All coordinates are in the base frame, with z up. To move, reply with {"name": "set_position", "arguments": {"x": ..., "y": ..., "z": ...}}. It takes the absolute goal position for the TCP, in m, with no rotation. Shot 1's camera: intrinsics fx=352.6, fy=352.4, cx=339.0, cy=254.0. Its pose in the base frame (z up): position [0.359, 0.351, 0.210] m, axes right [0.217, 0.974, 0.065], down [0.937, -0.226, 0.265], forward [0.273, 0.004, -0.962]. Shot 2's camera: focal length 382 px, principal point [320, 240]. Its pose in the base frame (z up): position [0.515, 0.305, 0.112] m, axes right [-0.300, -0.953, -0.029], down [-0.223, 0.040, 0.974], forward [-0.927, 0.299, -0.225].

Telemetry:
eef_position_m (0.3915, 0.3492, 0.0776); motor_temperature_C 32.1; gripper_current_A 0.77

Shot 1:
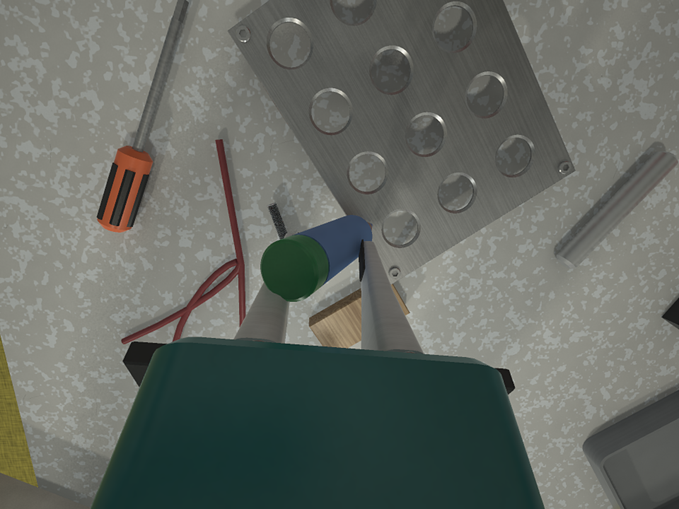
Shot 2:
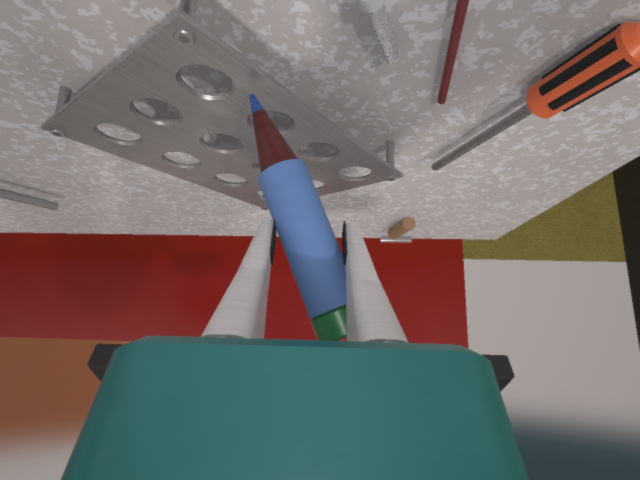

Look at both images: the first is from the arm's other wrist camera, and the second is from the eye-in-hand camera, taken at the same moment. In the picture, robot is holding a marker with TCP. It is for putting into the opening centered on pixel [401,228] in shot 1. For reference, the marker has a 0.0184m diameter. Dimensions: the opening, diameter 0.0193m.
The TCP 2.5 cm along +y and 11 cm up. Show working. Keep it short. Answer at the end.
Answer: Now at (0.3915, 0.3492, 0.0776)
Move by (0.0000, 0.0250, 0.1100)
x: 0.3915 + 0.0000 = 0.3915
y: 0.3492 + 0.0250 = 0.3742
z: 0.0776 + 0.1100 = 0.1876
Final answer: {"name": "set_position", "arguments": {"x": 0.3915, "y": 0.3742, "z": 0.1876}}
